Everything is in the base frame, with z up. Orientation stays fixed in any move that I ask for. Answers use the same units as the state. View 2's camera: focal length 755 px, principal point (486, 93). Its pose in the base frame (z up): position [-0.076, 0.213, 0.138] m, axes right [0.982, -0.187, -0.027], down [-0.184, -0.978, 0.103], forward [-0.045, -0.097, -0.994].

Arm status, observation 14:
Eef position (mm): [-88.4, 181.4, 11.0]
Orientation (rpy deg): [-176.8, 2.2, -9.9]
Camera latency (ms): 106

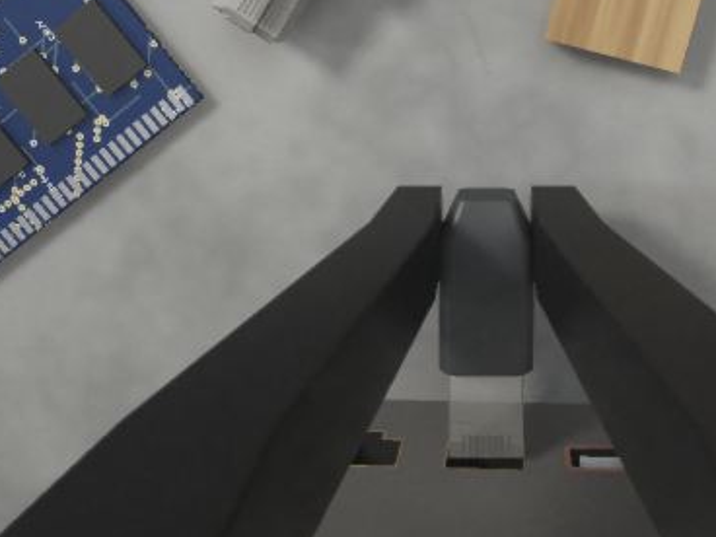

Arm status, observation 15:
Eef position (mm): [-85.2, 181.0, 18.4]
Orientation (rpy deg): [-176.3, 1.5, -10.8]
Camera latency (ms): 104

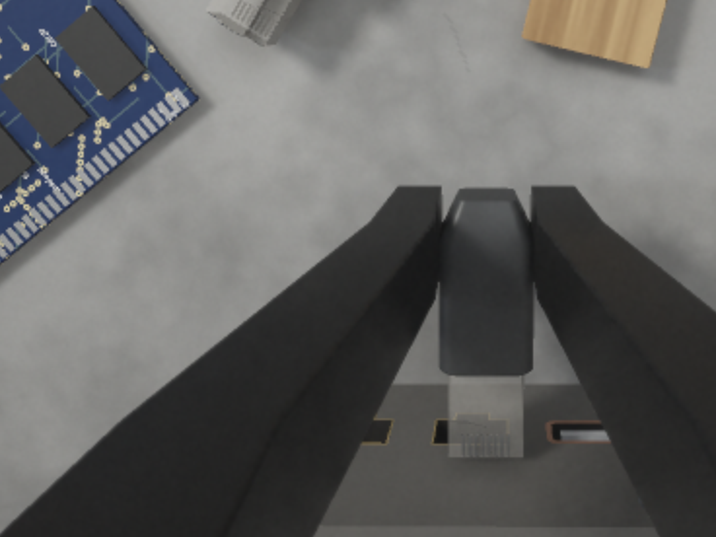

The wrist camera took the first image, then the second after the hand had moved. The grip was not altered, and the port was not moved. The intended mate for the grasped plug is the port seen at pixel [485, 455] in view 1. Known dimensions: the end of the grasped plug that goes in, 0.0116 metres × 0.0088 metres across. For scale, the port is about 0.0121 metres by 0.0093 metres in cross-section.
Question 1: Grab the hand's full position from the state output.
[-85.2, 181.0, 18.4]

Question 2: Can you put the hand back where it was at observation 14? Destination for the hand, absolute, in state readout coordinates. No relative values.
[-88.4, 181.4, 11.0]
